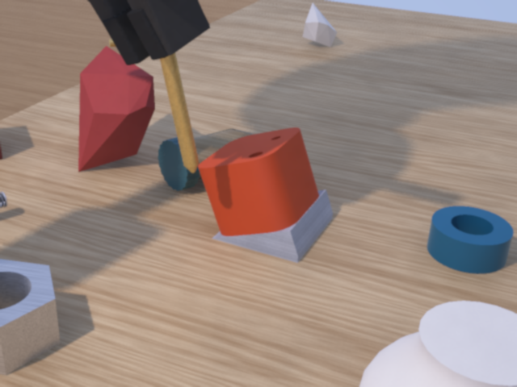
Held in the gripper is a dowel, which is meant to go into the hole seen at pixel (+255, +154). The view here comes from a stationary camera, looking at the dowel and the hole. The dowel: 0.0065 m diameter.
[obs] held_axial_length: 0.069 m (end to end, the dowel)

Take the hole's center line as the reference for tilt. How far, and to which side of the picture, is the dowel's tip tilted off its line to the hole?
6° to the left
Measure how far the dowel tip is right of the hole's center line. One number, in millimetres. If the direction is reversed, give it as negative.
-28
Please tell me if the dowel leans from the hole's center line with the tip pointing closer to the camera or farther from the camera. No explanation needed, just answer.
farther
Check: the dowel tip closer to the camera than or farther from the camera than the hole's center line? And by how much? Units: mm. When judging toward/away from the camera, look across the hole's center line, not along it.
closer, 13 mm
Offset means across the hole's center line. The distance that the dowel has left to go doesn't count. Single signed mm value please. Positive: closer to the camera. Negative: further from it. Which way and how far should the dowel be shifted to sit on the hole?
-13
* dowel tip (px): (193, 172)
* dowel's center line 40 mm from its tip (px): (173, 81)
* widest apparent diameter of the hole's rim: 15 px
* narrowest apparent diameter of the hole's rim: 4 px
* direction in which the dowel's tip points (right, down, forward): [0.15, 0.88, 0.45]
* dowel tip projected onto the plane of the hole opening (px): (196, 181)
